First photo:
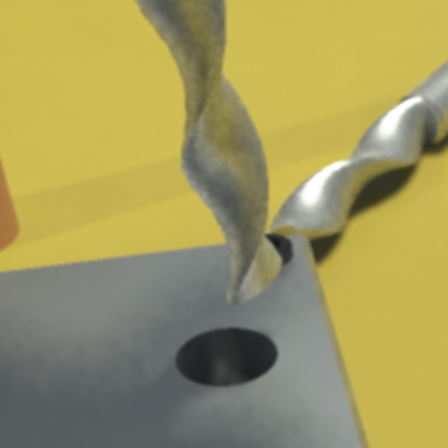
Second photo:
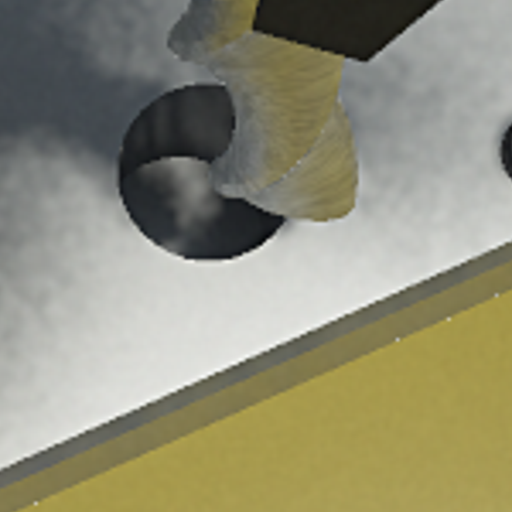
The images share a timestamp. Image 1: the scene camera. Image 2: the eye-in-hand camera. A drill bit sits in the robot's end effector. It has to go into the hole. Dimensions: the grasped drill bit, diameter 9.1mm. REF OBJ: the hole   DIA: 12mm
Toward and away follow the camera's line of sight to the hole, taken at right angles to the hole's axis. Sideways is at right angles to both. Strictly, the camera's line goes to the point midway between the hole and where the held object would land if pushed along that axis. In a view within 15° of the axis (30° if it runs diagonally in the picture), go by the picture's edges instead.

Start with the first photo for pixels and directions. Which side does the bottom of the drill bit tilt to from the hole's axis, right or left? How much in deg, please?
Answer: 7.1° right

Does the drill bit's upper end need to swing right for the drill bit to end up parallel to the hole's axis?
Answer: Yes

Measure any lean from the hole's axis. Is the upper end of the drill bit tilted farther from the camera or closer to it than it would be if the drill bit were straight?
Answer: closer

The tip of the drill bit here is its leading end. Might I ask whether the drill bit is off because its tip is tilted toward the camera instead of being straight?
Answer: No

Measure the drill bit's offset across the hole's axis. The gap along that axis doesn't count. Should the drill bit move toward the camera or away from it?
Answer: toward
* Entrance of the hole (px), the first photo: (226, 356)
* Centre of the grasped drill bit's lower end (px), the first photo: (254, 279)
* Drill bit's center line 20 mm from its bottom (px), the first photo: (218, 143)
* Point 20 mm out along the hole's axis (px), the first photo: (210, 206)
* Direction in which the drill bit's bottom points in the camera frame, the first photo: [0.13, 0.67, 0.73]
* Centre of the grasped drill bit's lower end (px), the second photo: (285, 183)
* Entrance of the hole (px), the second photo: (208, 172)
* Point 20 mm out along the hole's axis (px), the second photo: (246, 83)
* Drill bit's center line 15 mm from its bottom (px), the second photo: (269, 102)
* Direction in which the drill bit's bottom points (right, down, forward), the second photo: [0.19, 0.18, 0.97]
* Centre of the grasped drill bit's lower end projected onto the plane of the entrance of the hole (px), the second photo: (267, 215)
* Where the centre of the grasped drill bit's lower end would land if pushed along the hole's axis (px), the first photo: (260, 340)
